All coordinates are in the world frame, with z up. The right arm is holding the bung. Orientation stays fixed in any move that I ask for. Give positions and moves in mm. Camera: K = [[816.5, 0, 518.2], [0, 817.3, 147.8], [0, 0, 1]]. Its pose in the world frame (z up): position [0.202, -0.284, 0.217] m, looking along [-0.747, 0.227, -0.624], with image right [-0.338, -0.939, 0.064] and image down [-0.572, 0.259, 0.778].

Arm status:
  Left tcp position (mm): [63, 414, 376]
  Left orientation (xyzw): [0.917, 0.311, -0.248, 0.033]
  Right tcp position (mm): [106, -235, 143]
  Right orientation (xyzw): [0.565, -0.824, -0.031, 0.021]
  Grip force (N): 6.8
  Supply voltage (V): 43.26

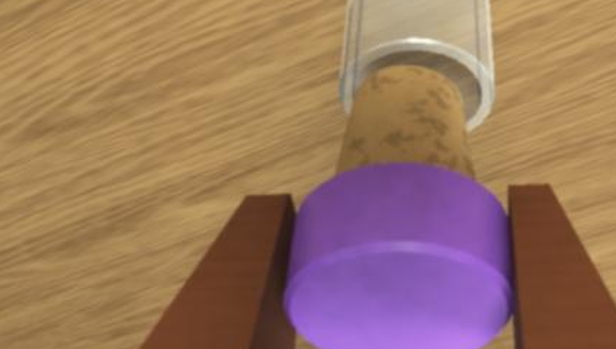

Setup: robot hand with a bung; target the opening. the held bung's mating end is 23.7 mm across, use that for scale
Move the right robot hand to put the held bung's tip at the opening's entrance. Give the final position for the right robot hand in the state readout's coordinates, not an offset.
[103, -235, 139]
